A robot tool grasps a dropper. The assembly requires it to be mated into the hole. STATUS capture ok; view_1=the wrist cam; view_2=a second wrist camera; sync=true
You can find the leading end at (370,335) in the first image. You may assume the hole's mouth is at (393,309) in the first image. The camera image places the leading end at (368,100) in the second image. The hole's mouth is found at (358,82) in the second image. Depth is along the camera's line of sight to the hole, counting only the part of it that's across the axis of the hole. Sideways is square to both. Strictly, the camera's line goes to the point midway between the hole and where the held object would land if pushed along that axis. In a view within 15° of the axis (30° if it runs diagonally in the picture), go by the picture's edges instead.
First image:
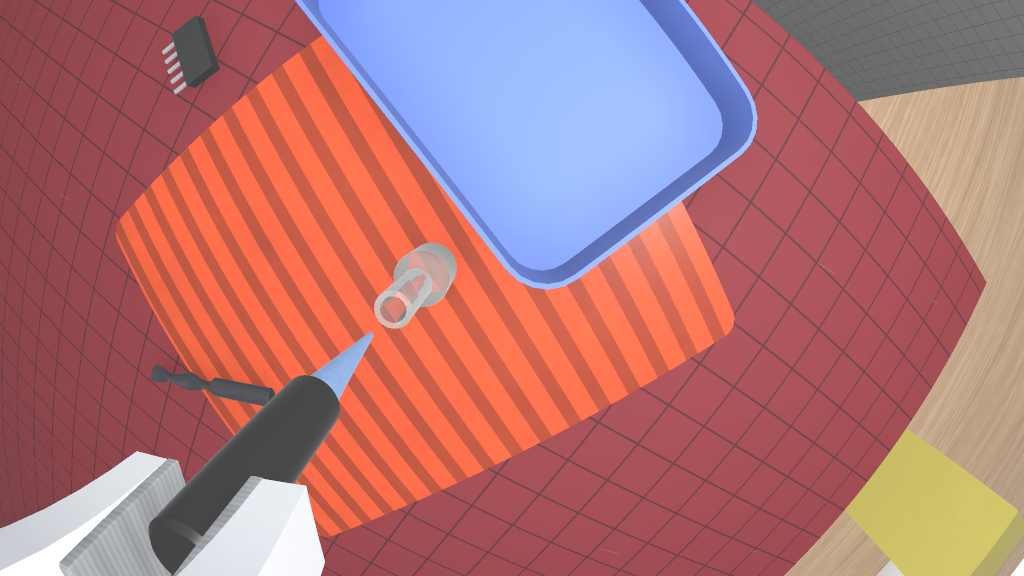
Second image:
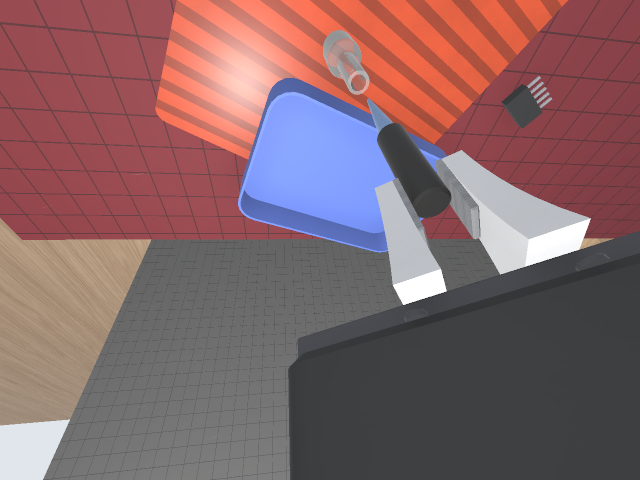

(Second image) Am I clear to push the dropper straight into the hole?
Yes. It's lined up and straight, so slide it straight in.
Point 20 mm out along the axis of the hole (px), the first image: (378,325)
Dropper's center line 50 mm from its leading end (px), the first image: (303,412)
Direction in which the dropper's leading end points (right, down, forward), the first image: [-0.01, -0.21, 0.98]
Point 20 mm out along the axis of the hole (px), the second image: (365,93)
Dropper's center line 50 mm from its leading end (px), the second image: (393,141)
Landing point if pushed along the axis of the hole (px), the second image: (358,83)
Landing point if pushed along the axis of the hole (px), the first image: (393,309)
